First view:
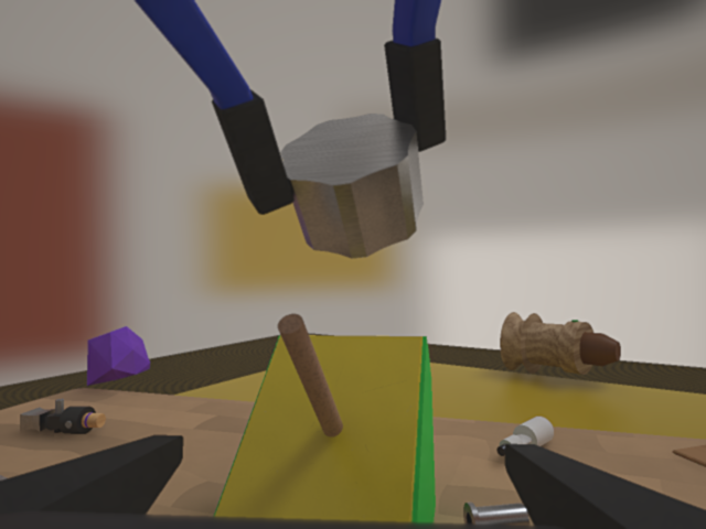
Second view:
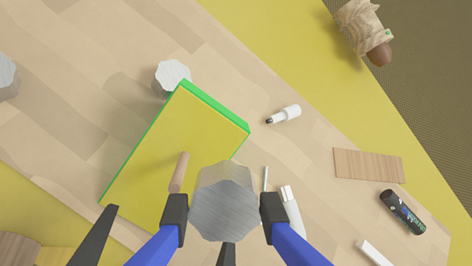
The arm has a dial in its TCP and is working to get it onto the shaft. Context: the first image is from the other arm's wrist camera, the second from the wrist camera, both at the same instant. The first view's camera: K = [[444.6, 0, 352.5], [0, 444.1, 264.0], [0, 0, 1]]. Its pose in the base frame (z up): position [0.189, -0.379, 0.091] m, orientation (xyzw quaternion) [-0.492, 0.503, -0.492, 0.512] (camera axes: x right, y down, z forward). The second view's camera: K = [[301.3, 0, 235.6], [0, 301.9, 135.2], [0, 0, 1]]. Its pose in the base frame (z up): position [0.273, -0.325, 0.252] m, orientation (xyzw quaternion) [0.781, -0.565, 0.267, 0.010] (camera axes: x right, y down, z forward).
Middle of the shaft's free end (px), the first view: (290, 323)
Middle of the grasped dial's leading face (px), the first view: (361, 217)
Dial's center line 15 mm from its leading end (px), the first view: (351, 170)
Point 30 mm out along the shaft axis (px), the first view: (254, 235)
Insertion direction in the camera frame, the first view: [0.18, 0.75, 0.64]
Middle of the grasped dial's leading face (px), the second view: (224, 189)
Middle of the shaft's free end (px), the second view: (173, 189)
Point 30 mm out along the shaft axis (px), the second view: (164, 218)
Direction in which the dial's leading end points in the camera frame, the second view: [-0.02, -0.33, 0.94]
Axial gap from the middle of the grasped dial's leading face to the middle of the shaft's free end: 17 mm
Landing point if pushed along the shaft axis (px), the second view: (224, 175)
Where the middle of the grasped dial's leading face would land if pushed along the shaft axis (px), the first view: (371, 262)

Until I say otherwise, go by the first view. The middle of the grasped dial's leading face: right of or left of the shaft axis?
Right

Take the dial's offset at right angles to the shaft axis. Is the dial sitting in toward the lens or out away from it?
out

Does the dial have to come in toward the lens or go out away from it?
in

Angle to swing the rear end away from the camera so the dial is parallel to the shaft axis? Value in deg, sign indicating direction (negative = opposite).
2

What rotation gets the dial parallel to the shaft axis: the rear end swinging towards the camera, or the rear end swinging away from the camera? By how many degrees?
2 degrees away

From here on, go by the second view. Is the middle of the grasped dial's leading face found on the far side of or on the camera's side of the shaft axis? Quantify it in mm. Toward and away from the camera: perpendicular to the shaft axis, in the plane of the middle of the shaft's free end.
13 mm to the camera's side

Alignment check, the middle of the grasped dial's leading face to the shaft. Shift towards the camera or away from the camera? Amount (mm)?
13 mm away
